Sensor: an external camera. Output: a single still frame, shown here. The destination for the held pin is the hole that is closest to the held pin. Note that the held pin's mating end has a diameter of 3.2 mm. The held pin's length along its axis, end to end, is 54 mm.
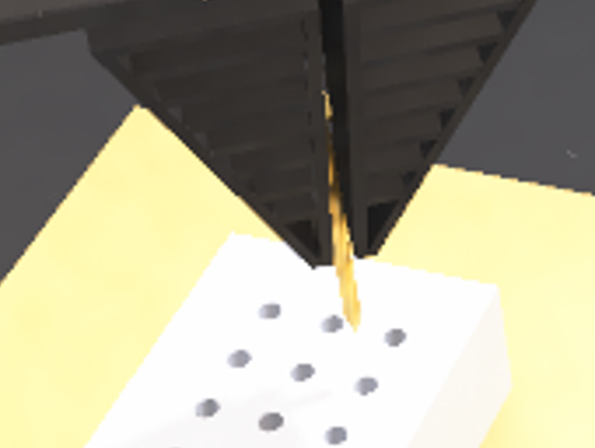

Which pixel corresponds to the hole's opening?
(365, 384)
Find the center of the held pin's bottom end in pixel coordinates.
(356, 333)
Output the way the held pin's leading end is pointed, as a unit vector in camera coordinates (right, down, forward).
[-0.01, 0.79, 0.61]
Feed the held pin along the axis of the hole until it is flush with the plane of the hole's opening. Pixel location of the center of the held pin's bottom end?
(365, 382)
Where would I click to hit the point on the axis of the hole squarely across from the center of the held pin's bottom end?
(356, 335)
